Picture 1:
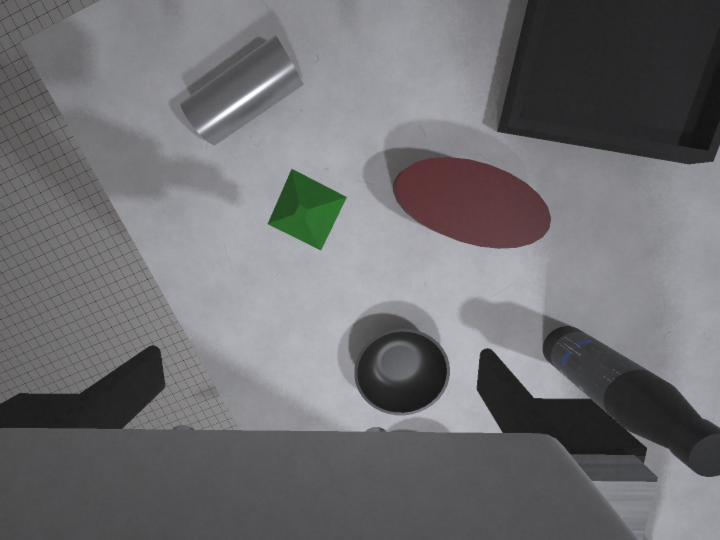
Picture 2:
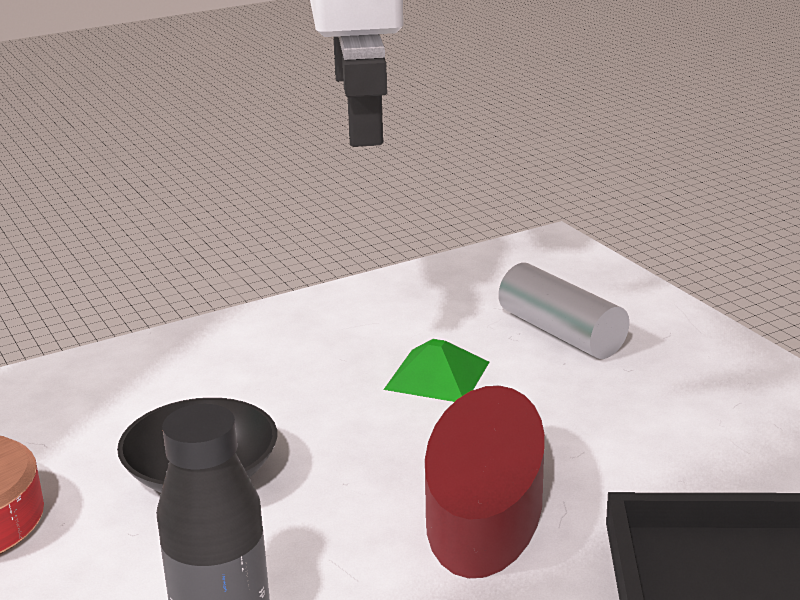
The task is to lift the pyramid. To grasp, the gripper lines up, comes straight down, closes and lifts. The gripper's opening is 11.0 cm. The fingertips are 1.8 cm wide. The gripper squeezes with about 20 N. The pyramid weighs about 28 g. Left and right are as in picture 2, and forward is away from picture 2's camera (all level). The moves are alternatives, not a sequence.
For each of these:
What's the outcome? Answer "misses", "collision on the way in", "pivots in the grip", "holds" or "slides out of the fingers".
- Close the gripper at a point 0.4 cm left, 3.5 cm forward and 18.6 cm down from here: misses
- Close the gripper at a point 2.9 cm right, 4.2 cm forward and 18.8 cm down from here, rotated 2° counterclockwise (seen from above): slides out of the fingers
